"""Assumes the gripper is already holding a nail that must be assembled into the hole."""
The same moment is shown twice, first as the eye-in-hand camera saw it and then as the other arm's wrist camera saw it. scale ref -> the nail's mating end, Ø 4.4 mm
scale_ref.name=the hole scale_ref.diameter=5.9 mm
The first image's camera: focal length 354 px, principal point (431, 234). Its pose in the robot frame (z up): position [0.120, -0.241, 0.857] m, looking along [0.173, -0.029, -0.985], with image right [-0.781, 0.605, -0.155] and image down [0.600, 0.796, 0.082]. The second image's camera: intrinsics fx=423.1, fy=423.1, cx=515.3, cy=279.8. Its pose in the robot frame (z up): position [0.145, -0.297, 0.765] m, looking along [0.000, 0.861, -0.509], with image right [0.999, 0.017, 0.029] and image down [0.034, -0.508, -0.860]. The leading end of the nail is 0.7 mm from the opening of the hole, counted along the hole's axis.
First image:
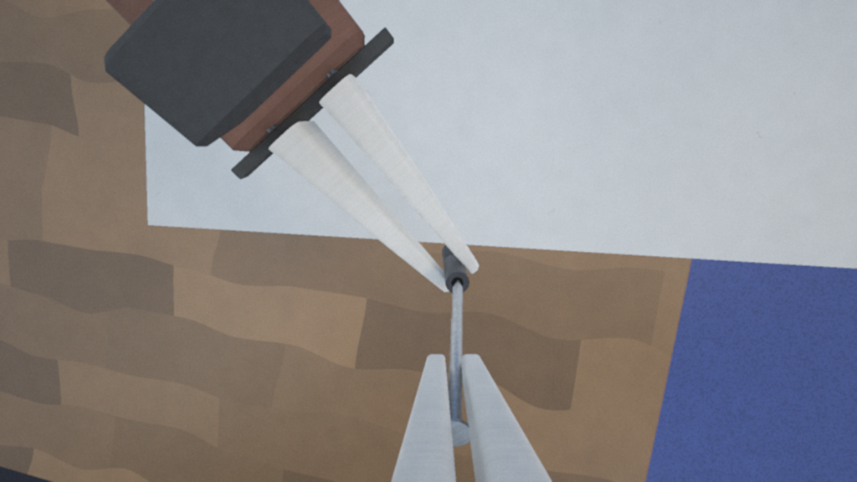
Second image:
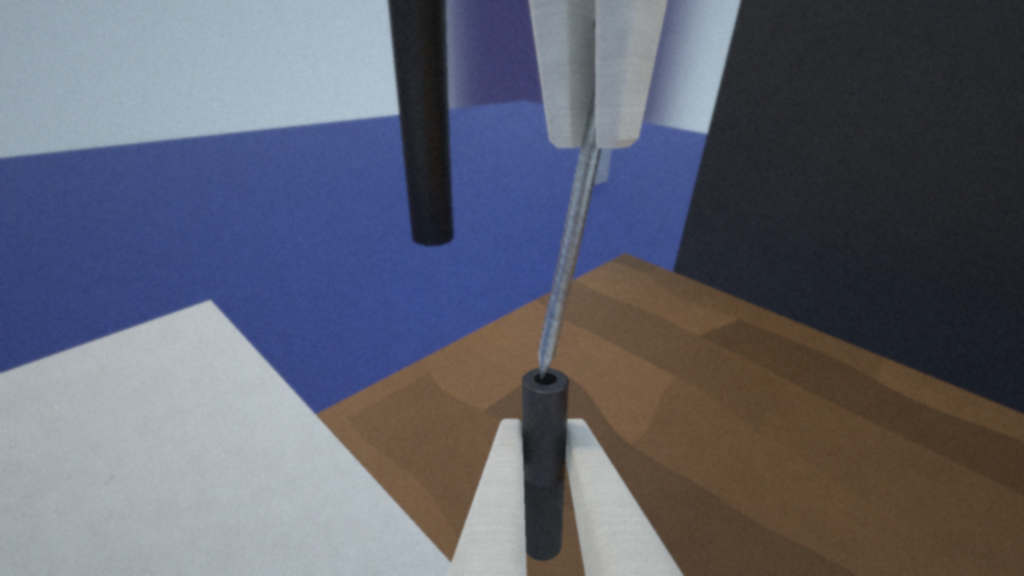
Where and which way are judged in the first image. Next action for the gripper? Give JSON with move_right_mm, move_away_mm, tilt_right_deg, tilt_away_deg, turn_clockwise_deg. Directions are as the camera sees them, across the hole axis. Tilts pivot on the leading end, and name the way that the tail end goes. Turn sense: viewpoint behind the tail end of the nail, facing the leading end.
{"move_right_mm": -0.5, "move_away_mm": 1.2, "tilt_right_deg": 7, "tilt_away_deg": -10, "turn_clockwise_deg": 0}
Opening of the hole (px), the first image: (457, 282)
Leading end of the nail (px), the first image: (457, 280)
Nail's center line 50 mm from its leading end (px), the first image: (455, 357)
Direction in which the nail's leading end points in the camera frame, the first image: [0.08, -0.40, 0.91]
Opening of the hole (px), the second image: (545, 378)
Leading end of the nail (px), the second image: (541, 378)
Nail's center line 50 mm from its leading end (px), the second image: (586, 169)
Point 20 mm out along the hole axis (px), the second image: (547, 302)
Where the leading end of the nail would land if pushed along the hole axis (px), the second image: (541, 380)
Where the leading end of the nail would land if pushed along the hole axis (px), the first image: (457, 280)
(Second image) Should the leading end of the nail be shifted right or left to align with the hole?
Right
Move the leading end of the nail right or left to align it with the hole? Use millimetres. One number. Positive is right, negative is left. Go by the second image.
0.9
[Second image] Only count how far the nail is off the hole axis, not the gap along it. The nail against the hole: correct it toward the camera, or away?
away
